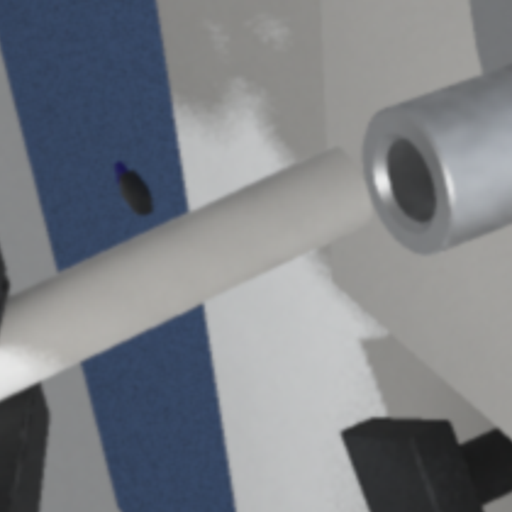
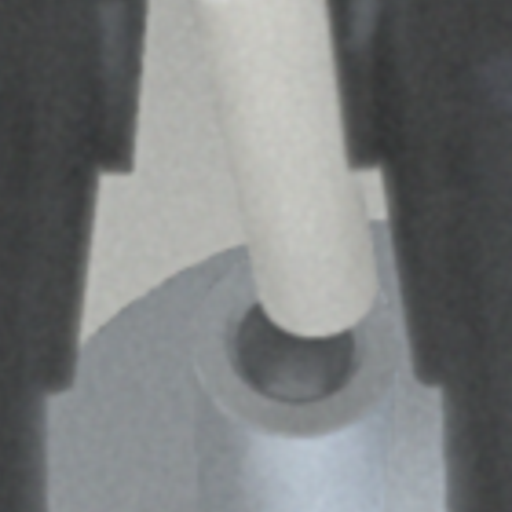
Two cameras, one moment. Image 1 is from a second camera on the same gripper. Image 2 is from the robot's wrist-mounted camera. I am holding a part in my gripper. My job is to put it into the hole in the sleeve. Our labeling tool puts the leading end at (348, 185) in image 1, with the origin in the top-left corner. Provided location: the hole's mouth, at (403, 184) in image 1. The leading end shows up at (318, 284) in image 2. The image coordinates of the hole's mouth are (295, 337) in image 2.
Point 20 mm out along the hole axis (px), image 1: (272, 233)
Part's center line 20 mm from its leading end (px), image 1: (213, 249)
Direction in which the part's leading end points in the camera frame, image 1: [0.90, -0.43, 0.10]
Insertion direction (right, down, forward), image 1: [0.91, -0.35, 0.23]
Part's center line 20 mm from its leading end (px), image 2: (291, 149)
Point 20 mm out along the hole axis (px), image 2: (297, 221)
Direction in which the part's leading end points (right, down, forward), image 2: [0.16, 0.76, 0.64]
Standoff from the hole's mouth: 7.7 mm
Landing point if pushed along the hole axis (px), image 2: (316, 327)
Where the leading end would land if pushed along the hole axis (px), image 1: (398, 167)
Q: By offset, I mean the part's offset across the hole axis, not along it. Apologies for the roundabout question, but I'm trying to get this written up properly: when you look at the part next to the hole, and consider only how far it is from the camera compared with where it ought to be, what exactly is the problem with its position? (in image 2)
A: It's too far from the camera
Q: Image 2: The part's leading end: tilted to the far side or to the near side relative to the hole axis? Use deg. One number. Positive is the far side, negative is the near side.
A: -3.4
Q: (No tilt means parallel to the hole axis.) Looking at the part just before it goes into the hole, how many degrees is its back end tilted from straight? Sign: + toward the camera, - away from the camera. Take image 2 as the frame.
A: -3.4°
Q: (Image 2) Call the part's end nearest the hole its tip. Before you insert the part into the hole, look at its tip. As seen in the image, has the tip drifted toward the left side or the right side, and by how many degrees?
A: The right side, 8.0 degrees
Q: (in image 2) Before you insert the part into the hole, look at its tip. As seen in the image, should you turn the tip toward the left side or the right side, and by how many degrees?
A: The left side, 8.0 degrees
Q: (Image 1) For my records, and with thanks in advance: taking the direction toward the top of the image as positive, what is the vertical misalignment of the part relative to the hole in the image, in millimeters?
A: +2.4 mm
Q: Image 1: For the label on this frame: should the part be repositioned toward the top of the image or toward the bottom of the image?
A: Bottom
